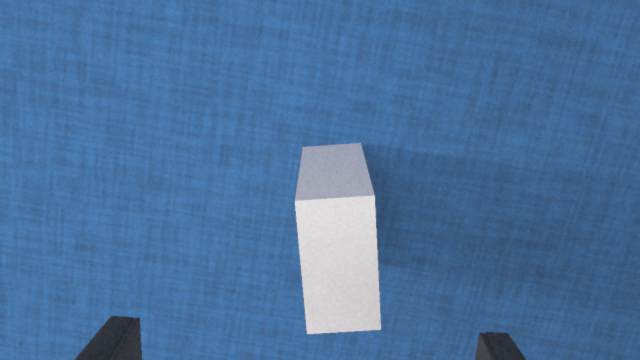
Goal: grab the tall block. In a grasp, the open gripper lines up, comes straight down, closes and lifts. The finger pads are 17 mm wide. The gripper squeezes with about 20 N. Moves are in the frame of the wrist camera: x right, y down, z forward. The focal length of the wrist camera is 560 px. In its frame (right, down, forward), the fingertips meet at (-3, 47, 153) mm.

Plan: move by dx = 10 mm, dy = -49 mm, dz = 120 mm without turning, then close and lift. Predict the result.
It's held firmly, and lifts cleanly.

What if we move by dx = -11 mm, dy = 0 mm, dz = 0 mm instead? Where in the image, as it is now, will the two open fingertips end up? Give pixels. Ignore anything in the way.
(99, 344) and (433, 358)

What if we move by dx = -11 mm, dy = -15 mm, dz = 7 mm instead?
(111, 284) and (429, 297)

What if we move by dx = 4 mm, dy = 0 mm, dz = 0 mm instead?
(157, 344) and (490, 358)
